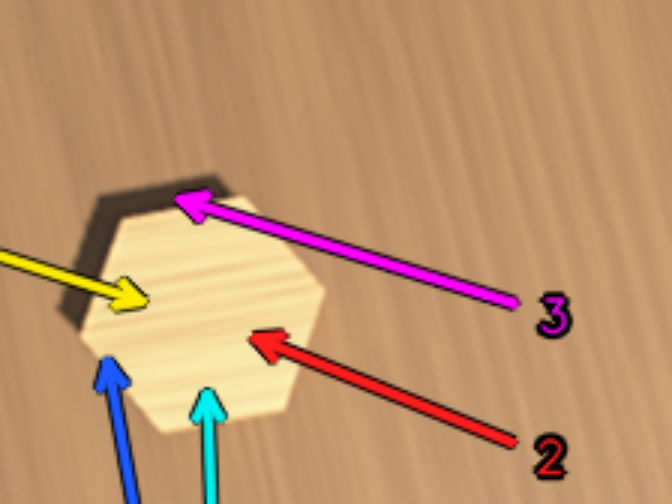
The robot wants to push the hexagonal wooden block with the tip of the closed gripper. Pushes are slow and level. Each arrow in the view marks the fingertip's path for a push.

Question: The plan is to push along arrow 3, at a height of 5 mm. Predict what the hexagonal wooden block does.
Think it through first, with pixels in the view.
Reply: The push goes from (513, 303) to (180, 199).
In the view, it goes mostly left.
The center of mass is at (204, 317).
The push's line passes above the center of mass.
Pushing left, above the center of mass, turns it counterclockwise.
Answer: It slides, and turns counterclockwise by about 55° (seen from above).
